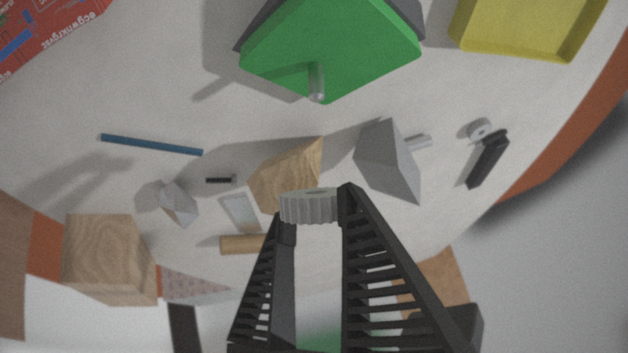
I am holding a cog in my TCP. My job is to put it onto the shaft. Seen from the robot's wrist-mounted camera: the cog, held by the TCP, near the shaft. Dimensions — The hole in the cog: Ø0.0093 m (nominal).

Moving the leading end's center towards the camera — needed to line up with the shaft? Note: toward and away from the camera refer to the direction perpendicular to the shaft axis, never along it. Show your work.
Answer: Leading end at (316,192), shaft at (316,100)
Gap along the axis ≈ 44.3 mm
Pushed straight on, it lands at (313,98)
Its miss has a component of 1.9 px towards the camera
Scale that way ≈ 1.14 px/mm
Offset = 1.9 / 1.14 = 1.7 mm
Answer: no
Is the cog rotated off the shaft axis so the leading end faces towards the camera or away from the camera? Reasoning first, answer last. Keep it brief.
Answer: If it were straight, the cog would be seen about 77° from end-on
It's seen about 98° from end-on
Its back end leans 98 - 77 = 21° away from the camera, so its leading end points towards the camera
Answer: towards
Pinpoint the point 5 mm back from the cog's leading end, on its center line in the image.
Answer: (317,204)
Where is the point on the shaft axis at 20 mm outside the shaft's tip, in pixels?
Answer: (317,139)
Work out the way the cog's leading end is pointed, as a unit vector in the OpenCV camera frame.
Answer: [-0.07, -0.99, -0.08]
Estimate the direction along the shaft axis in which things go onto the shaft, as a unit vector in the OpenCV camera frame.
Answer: [-0.03, -0.96, 0.29]
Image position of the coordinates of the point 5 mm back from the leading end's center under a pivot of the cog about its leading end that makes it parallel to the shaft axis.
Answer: (316,204)
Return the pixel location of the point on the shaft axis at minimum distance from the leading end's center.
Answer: (319,193)
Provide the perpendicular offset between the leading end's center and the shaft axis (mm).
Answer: 2.2
